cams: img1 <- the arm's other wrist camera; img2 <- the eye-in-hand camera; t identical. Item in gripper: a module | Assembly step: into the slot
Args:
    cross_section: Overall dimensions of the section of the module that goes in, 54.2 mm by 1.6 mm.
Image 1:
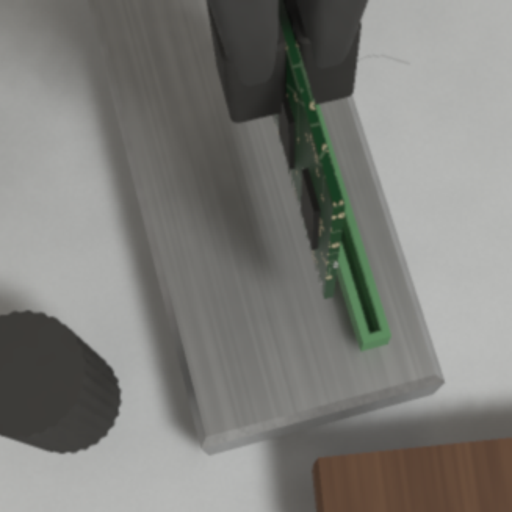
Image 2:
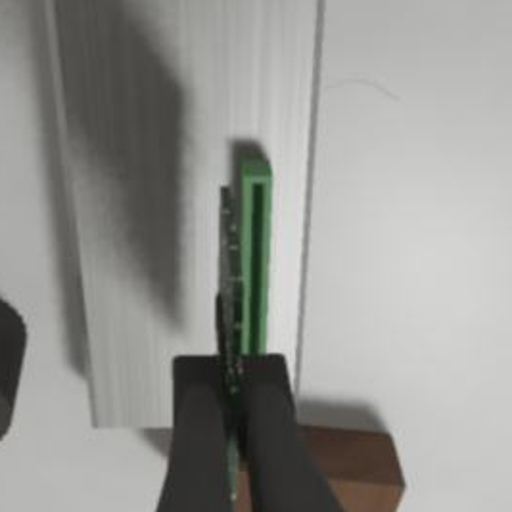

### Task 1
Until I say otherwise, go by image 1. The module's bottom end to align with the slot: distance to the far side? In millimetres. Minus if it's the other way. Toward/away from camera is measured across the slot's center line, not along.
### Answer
-2

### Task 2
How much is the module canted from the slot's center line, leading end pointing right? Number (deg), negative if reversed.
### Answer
0

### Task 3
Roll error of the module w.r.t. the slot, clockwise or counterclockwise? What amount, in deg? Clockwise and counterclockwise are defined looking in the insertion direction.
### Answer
Clockwise, 1°

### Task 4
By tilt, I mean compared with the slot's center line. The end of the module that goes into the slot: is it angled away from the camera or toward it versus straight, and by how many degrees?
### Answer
Toward the camera, 3°

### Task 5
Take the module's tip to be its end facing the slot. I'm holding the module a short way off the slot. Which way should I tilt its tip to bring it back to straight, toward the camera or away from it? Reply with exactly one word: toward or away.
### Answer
away

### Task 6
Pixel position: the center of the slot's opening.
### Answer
(331, 191)

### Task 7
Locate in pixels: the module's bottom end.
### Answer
(287, 154)

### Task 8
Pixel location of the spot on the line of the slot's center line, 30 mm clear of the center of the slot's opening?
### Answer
(340, 102)

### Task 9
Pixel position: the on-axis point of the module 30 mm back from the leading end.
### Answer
(285, 36)

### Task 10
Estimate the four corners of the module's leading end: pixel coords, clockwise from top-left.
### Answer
(247, 28), (256, 26), (332, 293), (322, 295)

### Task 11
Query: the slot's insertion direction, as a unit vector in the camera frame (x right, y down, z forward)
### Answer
[0.04, 0.20, 0.98]

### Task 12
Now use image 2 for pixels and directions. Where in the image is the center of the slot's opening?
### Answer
(254, 308)

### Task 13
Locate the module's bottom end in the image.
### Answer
(221, 319)

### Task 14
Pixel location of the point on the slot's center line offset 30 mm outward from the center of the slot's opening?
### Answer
(267, 413)

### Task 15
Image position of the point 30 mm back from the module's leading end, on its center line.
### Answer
(232, 426)

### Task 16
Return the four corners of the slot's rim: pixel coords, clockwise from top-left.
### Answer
(252, 185), (264, 185), (257, 411), (247, 411)

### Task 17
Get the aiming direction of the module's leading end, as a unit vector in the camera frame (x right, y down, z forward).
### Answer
[-0.01, -0.56, 0.83]

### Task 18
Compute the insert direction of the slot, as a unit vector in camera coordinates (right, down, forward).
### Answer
[0.01, -0.60, 0.80]

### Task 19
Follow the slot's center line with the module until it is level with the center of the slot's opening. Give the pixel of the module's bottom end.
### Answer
(219, 290)

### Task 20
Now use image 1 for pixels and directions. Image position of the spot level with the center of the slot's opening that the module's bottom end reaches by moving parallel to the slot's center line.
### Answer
(288, 179)

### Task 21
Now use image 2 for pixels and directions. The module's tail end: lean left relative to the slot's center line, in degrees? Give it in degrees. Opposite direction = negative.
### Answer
-1
